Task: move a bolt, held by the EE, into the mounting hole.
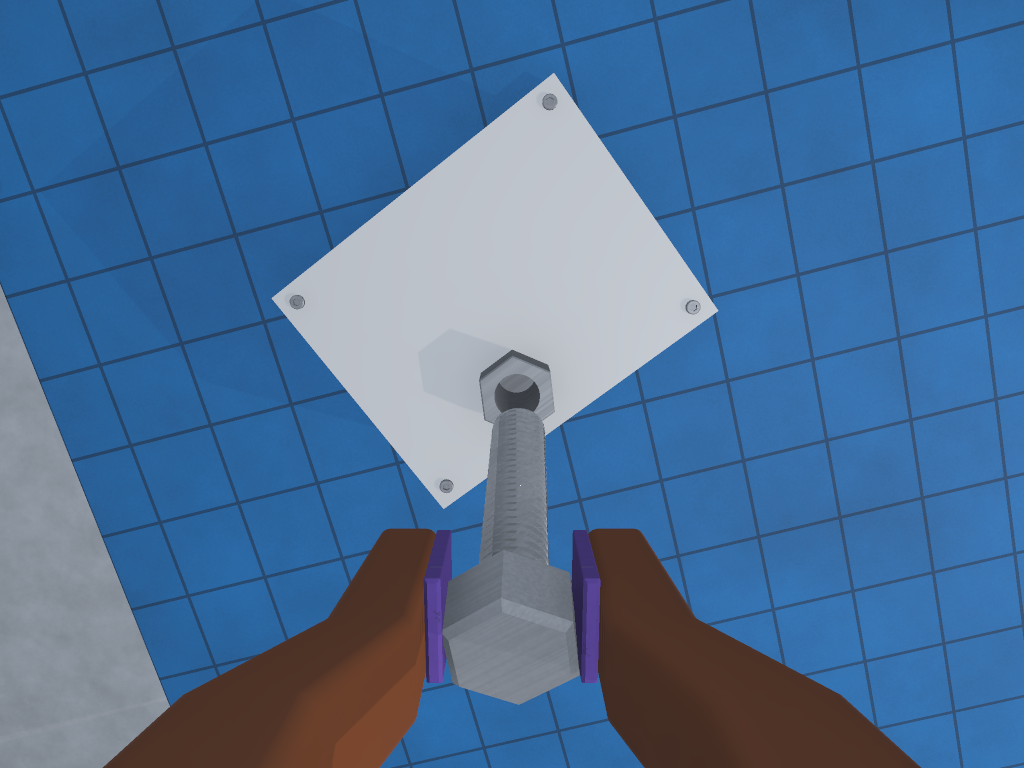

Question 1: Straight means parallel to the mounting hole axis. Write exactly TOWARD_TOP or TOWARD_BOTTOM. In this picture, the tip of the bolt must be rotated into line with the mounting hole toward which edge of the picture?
TOWARD_BOTTOM

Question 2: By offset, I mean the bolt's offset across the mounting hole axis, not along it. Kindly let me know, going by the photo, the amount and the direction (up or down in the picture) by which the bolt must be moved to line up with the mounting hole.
Down, 1.2 mm

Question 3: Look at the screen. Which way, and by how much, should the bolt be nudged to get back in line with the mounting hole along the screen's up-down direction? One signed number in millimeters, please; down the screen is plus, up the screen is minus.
+1.2 mm

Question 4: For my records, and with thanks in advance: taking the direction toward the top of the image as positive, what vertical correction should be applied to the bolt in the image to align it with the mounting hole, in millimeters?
-1.2 mm

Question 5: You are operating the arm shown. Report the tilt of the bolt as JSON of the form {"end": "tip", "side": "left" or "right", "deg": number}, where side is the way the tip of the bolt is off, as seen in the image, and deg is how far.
{"end": "tip", "side": "right", "deg": 2}

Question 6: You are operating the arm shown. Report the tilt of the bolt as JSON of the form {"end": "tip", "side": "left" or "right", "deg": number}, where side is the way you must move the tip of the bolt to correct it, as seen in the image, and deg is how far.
{"end": "tip", "side": "left", "deg": 2}
